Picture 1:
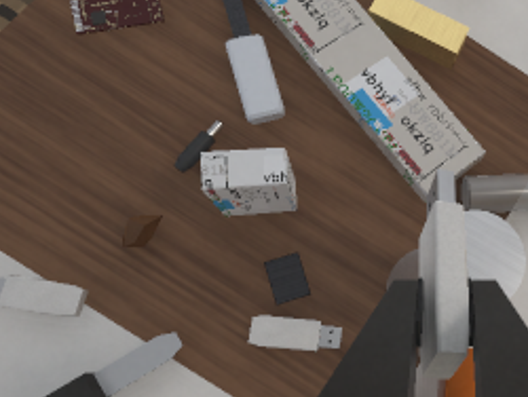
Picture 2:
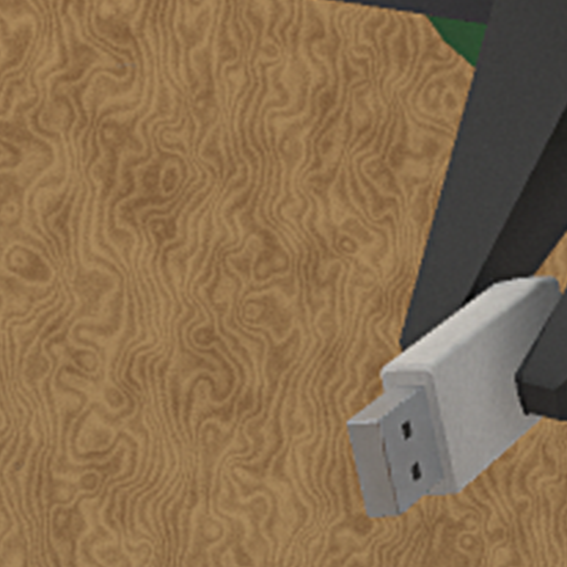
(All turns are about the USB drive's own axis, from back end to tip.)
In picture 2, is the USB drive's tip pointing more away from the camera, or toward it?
toward
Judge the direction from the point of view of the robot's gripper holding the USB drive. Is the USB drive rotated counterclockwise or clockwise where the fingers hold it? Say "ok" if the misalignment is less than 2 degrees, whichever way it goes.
clockwise
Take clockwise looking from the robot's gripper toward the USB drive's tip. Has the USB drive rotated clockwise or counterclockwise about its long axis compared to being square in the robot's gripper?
clockwise
